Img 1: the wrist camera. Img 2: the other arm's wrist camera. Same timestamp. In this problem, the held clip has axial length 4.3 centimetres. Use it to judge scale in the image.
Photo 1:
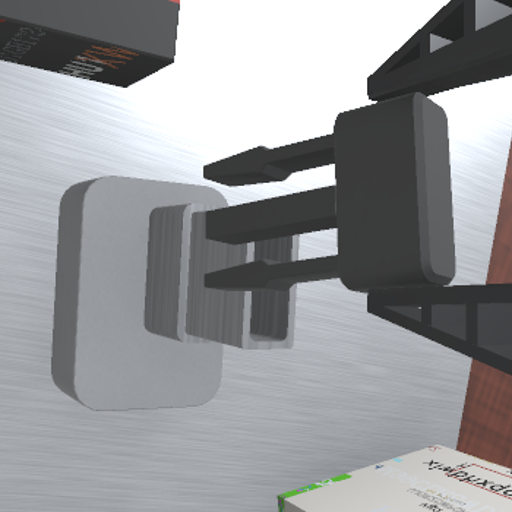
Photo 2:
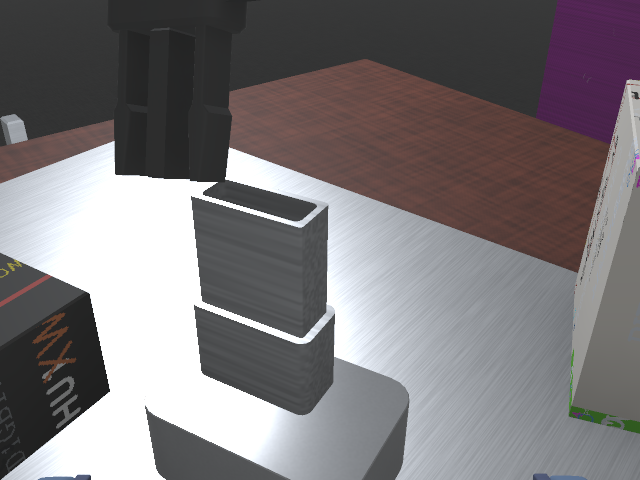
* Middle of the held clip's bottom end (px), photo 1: [218, 229]
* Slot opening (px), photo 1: [271, 279]
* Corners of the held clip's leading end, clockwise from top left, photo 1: [203, 164], [231, 174], [233, 291], [203, 287]
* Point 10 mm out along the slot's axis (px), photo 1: [297, 281]
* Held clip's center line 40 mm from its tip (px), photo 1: [420, 191]
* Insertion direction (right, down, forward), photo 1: [-0.52, -0.04, 0.85]
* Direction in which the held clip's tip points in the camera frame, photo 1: [-0.82, 0.11, 0.56]
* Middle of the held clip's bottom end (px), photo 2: [169, 178]
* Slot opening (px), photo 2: [258, 199]
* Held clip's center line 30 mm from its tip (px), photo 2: [175, 19]
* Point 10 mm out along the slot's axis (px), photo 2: [256, 157]
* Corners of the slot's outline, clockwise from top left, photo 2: [199, 194], [223, 178], [319, 204], [298, 222]
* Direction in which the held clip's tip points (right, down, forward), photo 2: [-0.06, 0.99, 0.11]
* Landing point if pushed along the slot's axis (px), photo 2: [174, 224]
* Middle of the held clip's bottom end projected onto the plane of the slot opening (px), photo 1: [195, 229]

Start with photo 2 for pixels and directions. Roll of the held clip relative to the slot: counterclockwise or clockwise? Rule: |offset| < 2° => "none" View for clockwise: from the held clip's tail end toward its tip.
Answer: Clockwise

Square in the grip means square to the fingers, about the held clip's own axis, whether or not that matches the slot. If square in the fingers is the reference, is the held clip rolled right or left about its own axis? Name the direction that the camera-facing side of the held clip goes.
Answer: Left

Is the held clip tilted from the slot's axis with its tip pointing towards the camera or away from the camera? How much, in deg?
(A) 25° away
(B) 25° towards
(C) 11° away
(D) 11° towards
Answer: B

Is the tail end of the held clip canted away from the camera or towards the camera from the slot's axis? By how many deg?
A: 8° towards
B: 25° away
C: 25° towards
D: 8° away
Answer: B

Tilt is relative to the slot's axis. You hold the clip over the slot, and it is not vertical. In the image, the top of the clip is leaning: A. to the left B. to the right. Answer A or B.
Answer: B

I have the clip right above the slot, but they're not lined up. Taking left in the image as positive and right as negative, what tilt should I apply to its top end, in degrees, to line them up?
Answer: 7°

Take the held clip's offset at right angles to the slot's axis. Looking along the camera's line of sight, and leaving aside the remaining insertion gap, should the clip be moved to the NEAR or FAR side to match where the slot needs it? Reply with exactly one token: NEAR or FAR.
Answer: FAR
